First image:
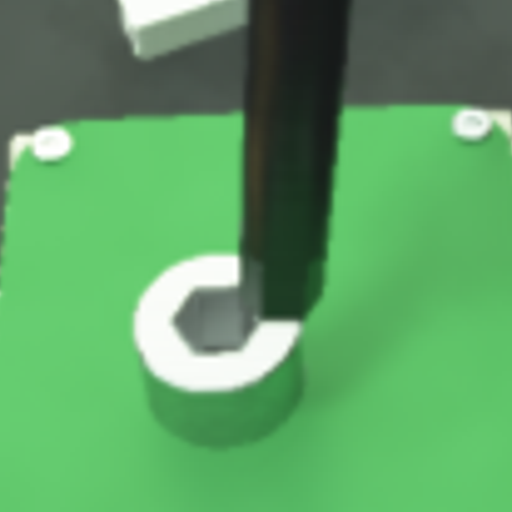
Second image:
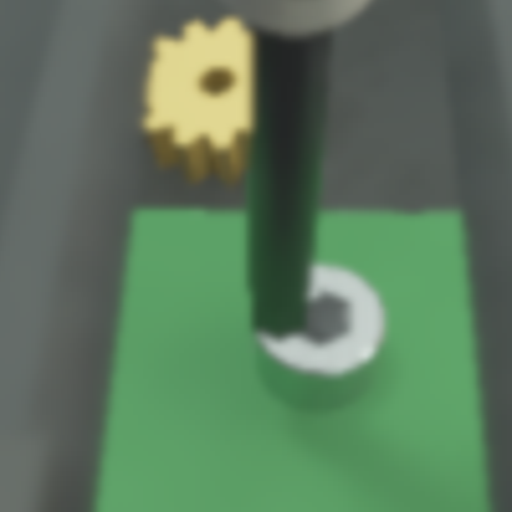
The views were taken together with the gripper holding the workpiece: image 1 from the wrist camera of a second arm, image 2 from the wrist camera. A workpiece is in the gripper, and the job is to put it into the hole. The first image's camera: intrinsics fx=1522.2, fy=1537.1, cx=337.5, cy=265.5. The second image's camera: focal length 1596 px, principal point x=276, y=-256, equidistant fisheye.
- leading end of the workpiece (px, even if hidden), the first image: x=280, y=296
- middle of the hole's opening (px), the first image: x=217, y=319
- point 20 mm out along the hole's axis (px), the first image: x=201, y=204
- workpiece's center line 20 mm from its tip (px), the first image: x=289, y=165
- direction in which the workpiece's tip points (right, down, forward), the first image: [-0.07, 0.64, 0.76]
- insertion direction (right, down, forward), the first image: [0.02, 0.62, 0.78]
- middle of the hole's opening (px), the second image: x=319, y=317
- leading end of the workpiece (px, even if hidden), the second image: x=278, y=317
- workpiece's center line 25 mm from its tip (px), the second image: x=282, y=225
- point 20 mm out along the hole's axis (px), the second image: x=322, y=238
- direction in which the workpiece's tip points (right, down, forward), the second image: [-0.02, 0.75, 0.66]
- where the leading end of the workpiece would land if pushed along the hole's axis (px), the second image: x=278, y=359
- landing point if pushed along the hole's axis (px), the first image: x=285, y=359
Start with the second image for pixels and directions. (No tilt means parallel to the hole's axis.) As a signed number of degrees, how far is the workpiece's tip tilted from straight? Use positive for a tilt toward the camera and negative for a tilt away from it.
-5°
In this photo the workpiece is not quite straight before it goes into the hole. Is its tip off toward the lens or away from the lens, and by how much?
Away from the lens, 5°
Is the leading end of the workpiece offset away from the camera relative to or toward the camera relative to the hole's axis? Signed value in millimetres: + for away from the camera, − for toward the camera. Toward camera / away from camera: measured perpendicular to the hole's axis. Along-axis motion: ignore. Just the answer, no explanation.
-7.7
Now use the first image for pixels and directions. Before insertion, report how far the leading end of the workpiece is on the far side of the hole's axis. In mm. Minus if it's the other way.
-6.4
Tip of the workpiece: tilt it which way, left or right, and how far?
5° to the right
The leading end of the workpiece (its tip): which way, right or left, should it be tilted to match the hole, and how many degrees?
Right, 5°
